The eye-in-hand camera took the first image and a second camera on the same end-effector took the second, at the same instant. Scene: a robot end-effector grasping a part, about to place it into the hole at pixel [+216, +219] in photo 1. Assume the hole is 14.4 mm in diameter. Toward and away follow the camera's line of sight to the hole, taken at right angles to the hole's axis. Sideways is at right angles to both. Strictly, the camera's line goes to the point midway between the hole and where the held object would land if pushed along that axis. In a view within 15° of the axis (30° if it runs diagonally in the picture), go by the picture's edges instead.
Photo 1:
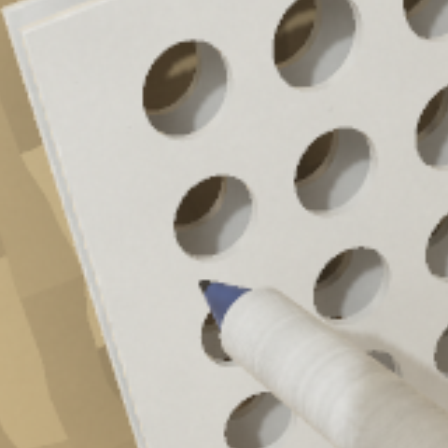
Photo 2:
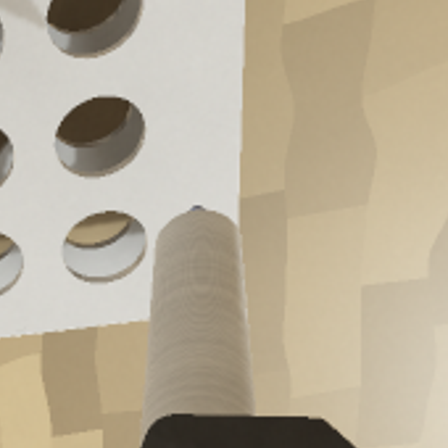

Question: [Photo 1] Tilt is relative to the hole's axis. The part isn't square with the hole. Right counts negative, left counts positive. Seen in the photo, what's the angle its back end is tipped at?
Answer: -10°

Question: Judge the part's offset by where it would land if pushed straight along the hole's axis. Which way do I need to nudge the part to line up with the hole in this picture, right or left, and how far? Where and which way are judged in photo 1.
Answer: Right, 11 mm

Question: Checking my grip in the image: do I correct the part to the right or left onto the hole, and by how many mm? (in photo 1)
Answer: Right, 11 mm

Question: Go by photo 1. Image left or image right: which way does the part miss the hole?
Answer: Image left
